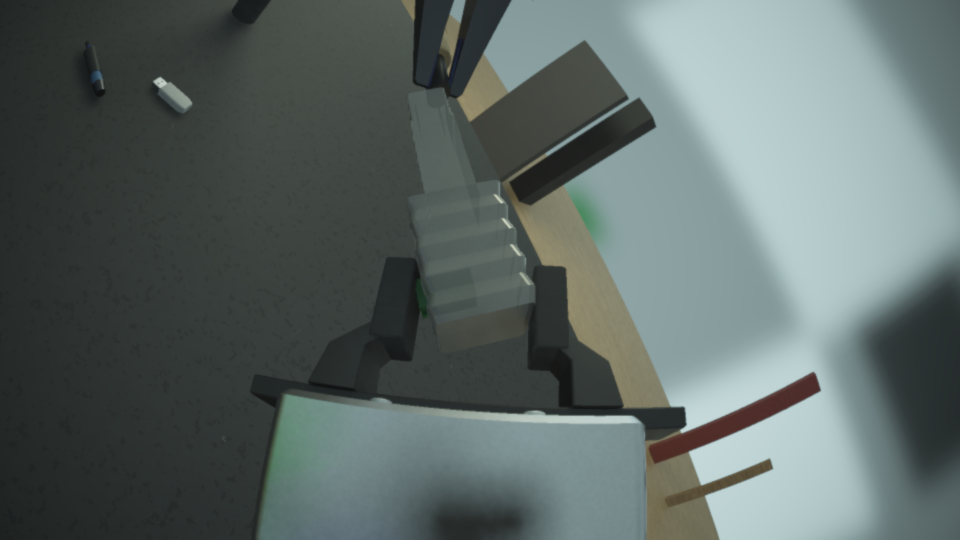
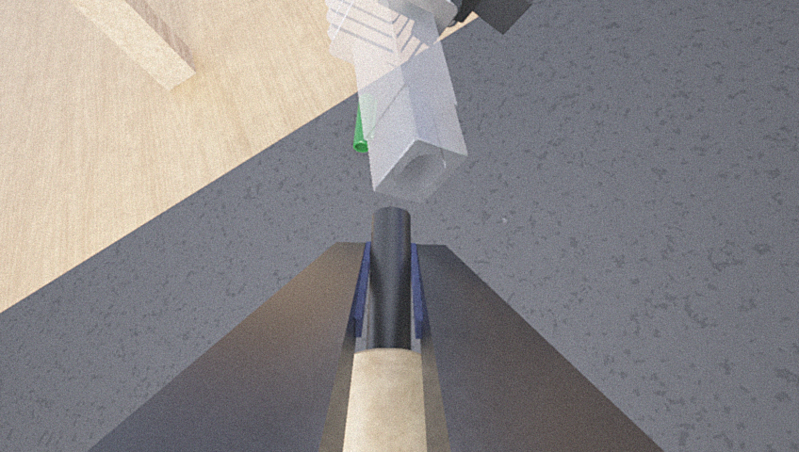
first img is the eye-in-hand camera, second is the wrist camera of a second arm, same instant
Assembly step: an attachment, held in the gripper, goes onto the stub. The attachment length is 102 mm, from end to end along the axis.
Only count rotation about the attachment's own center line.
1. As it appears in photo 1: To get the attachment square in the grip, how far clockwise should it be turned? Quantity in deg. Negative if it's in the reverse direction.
-2

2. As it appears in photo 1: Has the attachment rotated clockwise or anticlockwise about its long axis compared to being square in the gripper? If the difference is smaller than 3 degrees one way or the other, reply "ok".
ok

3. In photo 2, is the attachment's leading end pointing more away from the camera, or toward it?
toward
